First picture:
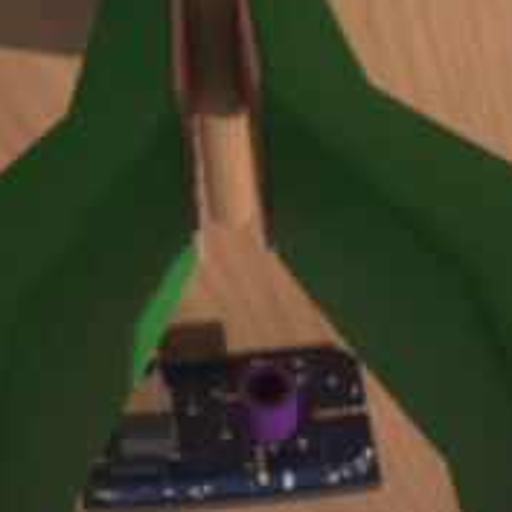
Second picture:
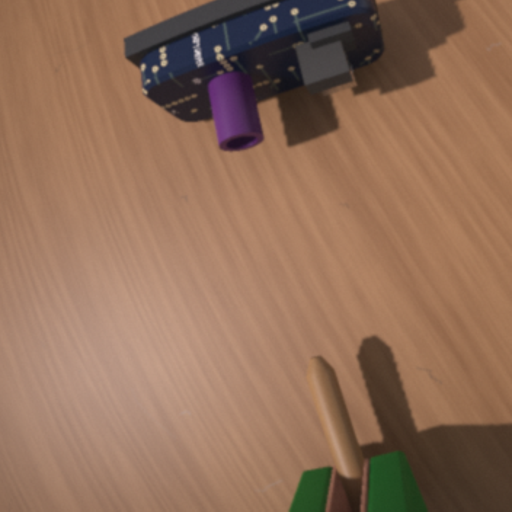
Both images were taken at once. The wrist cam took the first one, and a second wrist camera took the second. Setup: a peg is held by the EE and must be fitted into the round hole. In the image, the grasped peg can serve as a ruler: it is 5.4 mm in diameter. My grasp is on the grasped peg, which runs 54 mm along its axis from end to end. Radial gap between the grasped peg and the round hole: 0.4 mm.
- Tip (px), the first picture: (232, 223)
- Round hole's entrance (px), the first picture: (266, 386)
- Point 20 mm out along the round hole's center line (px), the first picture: (262, 326)
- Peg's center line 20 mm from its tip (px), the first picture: (221, 119)
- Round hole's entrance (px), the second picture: (241, 142)
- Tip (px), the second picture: (315, 356)
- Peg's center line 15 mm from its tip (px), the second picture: (339, 433)
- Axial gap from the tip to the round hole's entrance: 42 mm
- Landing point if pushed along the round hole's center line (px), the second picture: (259, 142)
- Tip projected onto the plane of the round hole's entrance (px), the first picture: (248, 370)
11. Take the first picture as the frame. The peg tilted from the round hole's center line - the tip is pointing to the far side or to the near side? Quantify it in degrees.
0.0°
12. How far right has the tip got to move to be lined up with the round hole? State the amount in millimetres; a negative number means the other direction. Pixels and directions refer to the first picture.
3
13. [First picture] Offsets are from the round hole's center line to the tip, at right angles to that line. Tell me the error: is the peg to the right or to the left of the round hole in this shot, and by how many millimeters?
To the left, 3 millimeters
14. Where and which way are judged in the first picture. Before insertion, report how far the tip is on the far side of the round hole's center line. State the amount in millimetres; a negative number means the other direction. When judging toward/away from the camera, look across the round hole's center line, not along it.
3
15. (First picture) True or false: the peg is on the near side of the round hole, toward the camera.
False
